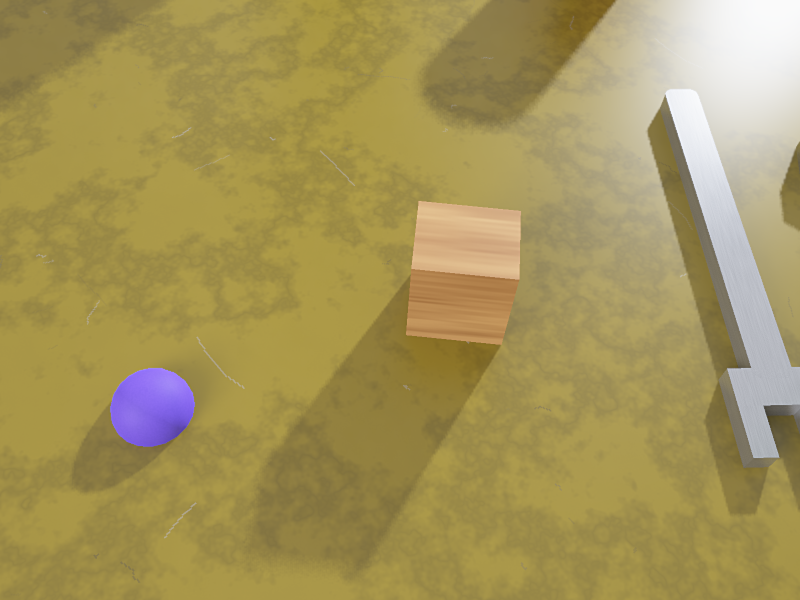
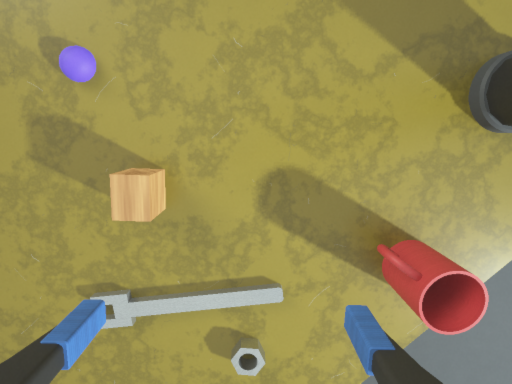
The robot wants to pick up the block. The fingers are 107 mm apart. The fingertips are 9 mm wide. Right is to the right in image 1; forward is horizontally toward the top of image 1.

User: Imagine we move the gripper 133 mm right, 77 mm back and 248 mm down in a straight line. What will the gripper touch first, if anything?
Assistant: The wrench
